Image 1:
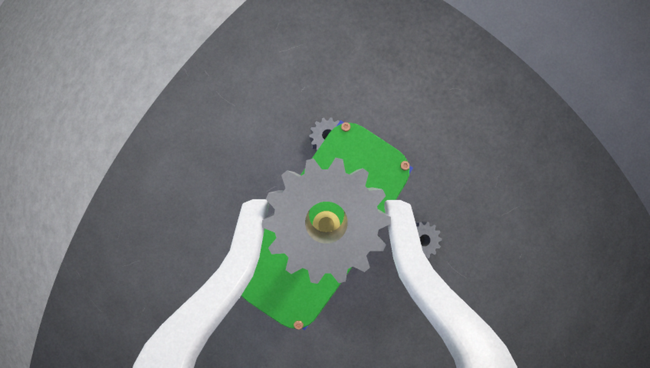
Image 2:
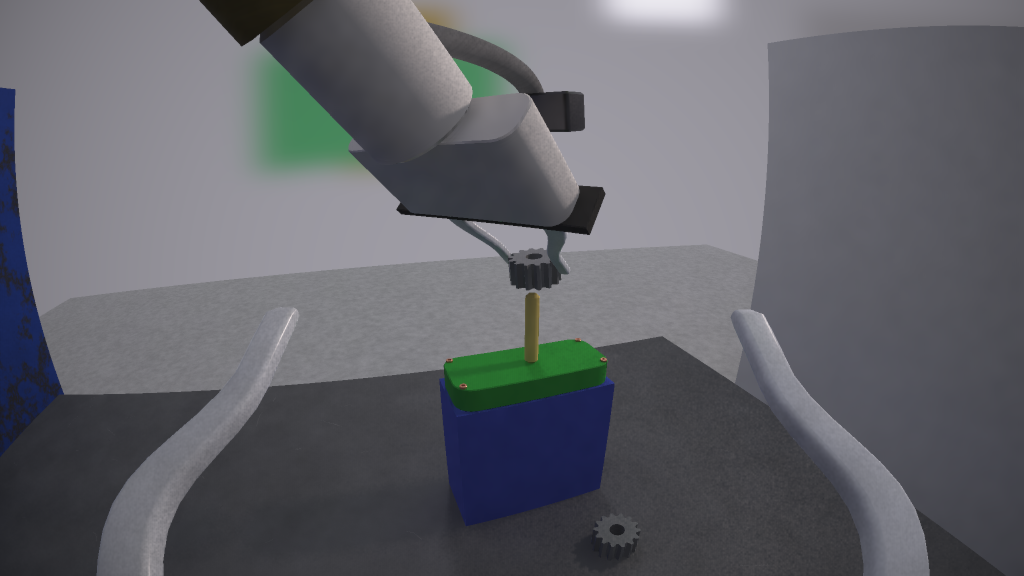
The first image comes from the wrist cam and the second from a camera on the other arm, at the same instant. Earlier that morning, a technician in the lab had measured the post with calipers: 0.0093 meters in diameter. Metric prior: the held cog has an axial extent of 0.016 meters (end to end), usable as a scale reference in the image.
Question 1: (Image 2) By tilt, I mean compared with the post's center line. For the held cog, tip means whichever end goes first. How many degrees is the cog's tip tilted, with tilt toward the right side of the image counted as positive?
4.3°
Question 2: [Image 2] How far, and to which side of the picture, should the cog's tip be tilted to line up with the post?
4.3° to the left
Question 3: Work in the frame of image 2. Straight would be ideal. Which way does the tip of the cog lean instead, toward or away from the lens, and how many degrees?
Away from the lens, 6.6°
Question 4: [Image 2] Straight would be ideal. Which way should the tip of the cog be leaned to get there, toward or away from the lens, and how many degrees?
Toward the lens, 6.6°
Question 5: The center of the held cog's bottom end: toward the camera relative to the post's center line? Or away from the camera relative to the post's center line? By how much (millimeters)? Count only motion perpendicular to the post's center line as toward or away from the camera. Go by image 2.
away, 2.7 mm
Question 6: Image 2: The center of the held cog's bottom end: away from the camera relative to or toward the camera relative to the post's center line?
away
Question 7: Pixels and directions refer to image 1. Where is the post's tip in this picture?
(326, 224)
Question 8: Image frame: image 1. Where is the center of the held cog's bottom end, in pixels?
(326, 214)
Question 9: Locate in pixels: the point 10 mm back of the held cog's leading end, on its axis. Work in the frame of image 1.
(326, 219)
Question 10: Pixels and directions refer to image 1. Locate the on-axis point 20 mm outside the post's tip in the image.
(326, 226)
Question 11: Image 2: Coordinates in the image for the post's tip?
(532, 293)
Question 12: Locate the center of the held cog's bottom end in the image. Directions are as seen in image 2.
(535, 280)
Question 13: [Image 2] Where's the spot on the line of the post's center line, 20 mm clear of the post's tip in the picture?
(533, 263)
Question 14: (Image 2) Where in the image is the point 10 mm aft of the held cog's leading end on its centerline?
(534, 265)
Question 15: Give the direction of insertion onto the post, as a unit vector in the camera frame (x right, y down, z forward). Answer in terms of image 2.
[0.00, 0.96, 0.30]
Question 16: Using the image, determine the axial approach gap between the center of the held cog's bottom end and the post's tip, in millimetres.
8.2 mm
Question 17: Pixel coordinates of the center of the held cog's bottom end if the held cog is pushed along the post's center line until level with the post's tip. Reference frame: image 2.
(535, 292)
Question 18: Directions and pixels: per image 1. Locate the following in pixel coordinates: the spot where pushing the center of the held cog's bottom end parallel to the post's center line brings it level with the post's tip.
(326, 215)
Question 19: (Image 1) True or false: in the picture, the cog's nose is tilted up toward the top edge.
True
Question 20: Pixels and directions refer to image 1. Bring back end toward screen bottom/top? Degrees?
Toward screen top, 7.9°
